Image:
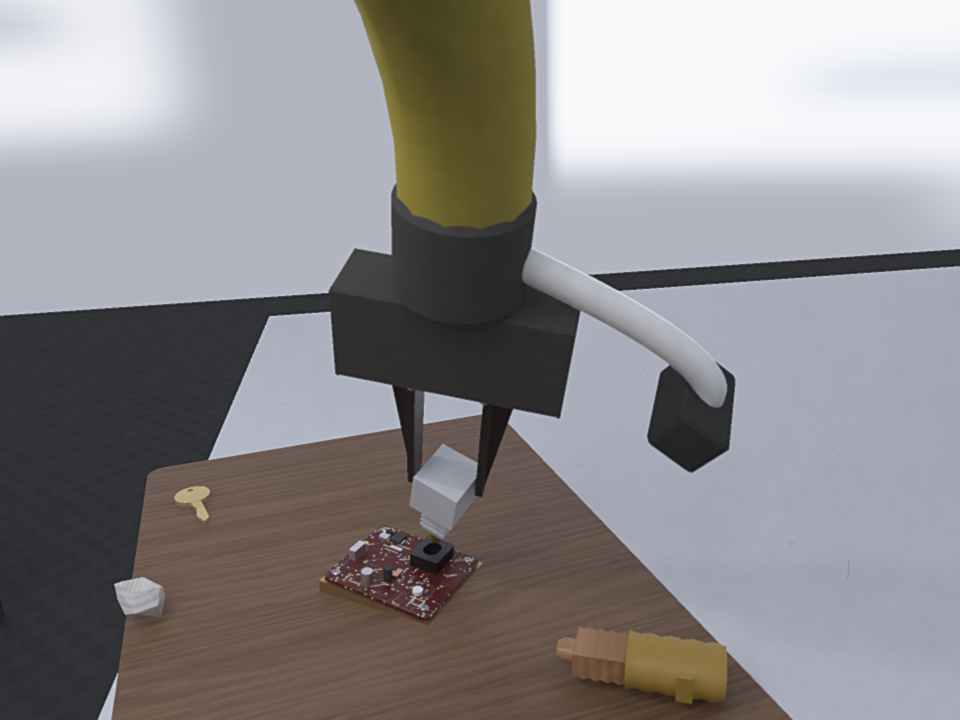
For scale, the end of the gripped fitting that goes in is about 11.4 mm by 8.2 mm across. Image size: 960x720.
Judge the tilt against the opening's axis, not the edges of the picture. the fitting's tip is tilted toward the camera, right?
no

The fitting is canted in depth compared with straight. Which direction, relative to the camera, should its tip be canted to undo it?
Toward the camera

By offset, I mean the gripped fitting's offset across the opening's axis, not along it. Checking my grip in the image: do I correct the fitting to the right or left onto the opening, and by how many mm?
Left, 2.5 mm

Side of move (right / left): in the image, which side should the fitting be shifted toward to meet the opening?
Left

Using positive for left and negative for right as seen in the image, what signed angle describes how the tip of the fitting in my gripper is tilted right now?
5°

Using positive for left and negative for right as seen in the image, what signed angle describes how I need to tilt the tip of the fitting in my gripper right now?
-5°

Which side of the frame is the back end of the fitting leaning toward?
Right

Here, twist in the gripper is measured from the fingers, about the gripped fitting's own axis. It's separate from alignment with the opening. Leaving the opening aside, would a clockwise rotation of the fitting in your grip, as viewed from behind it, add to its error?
Yes

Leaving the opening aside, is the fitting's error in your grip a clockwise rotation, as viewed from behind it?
Yes

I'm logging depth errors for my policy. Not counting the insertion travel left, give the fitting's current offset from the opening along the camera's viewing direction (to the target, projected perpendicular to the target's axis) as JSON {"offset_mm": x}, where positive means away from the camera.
{"offset_mm": 4.1}

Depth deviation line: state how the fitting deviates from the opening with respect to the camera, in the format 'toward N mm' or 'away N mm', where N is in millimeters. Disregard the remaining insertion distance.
away 4.1 mm
